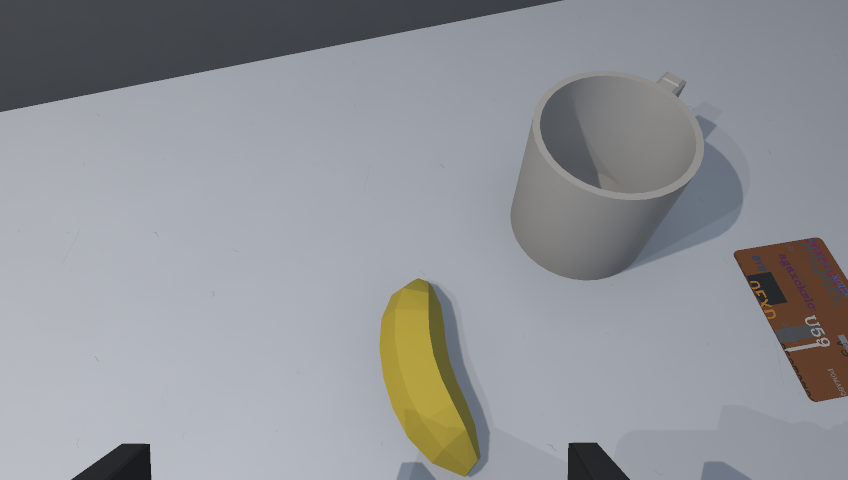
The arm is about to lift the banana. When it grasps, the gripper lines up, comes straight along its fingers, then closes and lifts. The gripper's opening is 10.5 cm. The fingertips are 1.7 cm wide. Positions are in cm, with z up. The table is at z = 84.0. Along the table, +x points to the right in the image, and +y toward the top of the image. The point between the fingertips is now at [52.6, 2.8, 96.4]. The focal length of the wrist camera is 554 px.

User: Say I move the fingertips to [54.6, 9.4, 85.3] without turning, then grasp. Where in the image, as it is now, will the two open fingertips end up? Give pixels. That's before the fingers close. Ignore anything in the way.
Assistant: [323, 359] and [538, 358]

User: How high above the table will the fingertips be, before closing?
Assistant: 1.3 cm

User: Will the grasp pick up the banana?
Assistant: Yes.

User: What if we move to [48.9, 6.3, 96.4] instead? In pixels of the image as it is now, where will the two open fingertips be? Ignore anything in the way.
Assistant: [50, 342] and [419, 341]

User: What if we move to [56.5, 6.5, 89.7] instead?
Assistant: [346, 395] and [615, 394]
